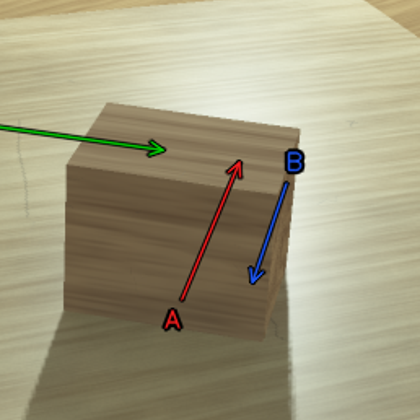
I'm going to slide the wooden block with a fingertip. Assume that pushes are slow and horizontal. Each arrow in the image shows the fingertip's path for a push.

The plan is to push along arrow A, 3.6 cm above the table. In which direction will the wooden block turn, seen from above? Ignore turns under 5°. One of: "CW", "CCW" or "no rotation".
CCW
